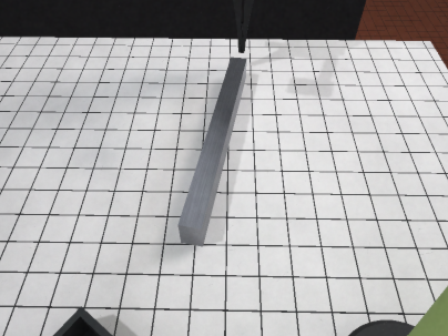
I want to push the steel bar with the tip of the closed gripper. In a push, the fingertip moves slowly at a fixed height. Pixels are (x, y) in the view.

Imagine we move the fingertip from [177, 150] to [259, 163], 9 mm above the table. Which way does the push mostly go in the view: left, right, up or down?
right

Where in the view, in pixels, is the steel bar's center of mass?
[219, 135]

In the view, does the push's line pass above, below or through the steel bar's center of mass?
Below it

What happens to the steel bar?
It slides, and turns counterclockwise by about 30° (seen from above).
